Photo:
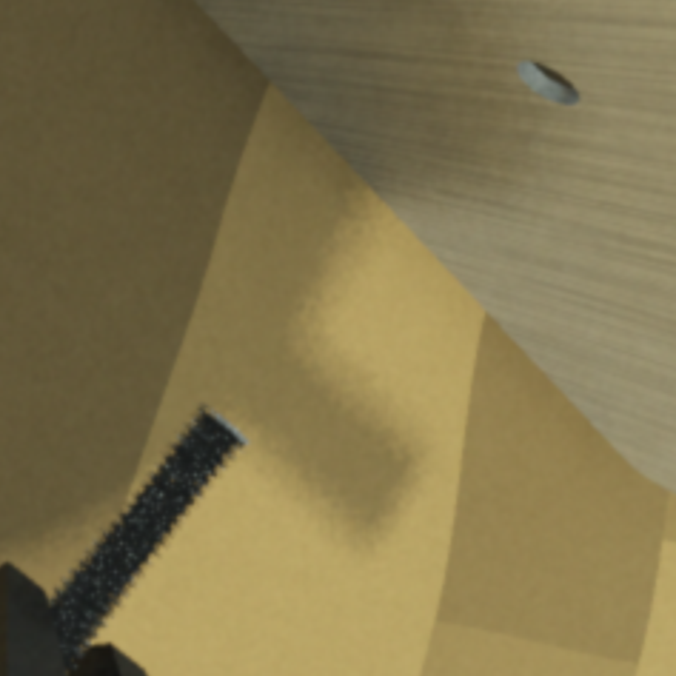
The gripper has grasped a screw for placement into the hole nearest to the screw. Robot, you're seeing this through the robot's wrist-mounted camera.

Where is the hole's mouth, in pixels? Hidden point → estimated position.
(548, 83)
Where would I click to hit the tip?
(225, 422)
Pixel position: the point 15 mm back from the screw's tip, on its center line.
(101, 580)
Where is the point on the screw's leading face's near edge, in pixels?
(226, 419)
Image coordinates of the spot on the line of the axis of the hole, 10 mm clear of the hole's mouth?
(477, 183)
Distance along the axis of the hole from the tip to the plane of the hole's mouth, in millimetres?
35 mm
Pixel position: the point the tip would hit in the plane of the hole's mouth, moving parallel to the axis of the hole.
(478, 71)
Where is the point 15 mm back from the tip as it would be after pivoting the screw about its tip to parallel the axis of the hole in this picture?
(107, 585)
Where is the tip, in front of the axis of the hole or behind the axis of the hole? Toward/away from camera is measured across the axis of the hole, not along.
behind
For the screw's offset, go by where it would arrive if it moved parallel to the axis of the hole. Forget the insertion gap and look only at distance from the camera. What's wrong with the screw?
Too far from the camera.
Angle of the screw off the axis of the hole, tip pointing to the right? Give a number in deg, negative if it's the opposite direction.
2
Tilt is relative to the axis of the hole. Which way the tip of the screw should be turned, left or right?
It should be turned to the left.
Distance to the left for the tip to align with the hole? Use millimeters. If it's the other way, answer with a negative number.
-5
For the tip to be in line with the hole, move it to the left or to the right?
right
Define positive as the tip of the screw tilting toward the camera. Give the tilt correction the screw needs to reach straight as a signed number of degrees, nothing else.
-3
